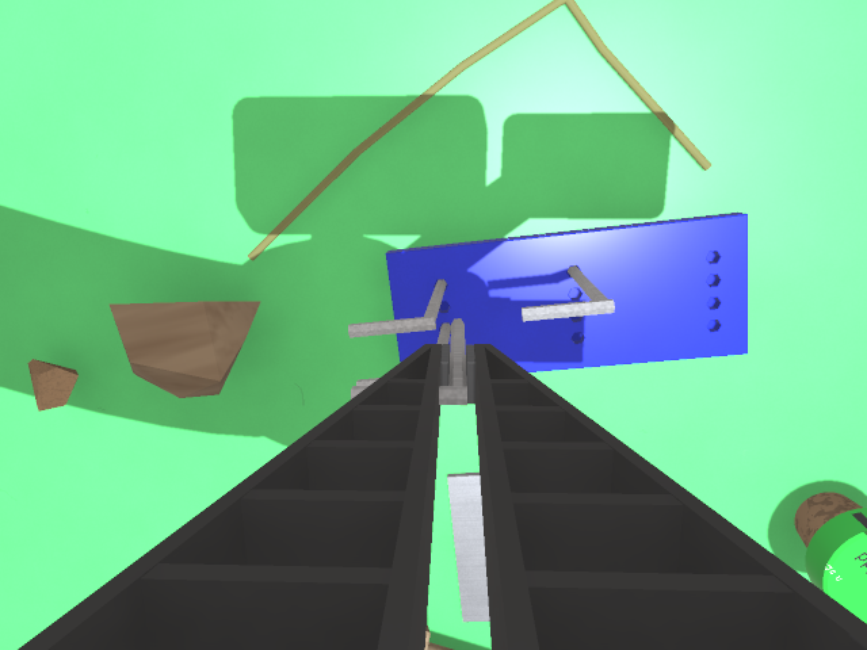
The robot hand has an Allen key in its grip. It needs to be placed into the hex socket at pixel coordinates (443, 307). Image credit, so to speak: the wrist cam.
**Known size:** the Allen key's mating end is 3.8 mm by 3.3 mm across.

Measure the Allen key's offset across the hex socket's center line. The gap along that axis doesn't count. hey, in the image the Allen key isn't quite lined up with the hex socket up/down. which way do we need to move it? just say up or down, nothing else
down
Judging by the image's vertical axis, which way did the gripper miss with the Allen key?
Up
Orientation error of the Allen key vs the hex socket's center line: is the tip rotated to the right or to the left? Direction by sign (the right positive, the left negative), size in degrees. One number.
-2.0
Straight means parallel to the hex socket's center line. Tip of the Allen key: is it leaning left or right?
Left.
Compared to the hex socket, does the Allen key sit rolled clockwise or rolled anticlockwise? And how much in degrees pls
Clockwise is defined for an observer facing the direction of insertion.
Hard to tell from this view: somewhere between 14.0 degrees clockwise and 16.0 degrees anticlockwise. I'd look again from closer, or from another side.
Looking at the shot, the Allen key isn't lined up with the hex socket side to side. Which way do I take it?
Left
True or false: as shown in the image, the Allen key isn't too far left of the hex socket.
True
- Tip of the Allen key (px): (457, 323)
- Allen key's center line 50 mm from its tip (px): (457, 378)
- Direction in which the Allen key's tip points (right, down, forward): [0.05, -0.24, 0.97]
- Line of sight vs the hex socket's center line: 12.7 degrees
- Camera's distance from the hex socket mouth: 22.1 cm
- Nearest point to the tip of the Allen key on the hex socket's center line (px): (436, 334)
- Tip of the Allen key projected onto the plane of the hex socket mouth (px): (461, 298)
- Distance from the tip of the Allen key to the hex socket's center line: 7.1 mm
